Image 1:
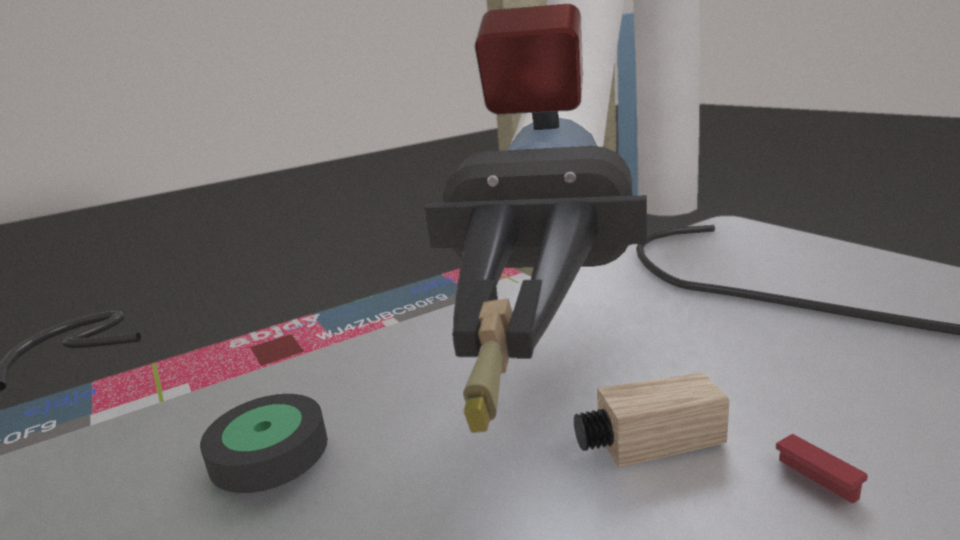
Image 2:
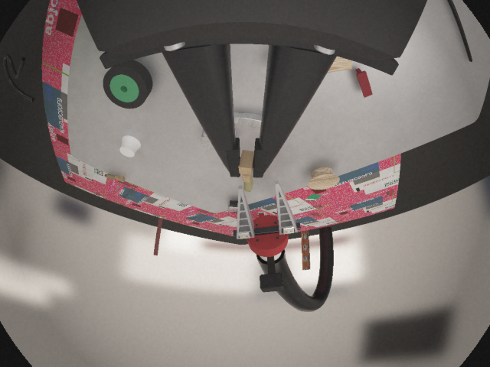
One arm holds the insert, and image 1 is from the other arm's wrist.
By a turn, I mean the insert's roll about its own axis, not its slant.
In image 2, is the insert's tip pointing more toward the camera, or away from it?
Away
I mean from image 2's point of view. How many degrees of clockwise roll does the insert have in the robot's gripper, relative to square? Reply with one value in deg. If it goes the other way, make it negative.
9
